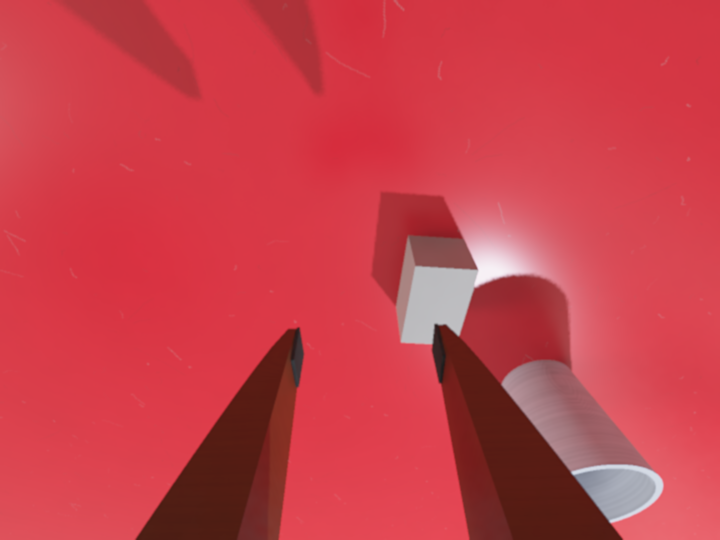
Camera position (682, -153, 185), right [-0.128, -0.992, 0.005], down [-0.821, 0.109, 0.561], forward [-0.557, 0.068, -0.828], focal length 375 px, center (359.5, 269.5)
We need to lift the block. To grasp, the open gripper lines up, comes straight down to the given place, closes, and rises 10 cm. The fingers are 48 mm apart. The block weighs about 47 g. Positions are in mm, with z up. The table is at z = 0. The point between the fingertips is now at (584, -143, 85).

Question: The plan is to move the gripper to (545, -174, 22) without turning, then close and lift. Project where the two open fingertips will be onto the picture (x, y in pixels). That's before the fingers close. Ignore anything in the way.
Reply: (385, 303) and (470, 301)

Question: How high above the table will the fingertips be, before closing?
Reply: 22 mm

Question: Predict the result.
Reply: It's held firmly, and lifts cleanly.
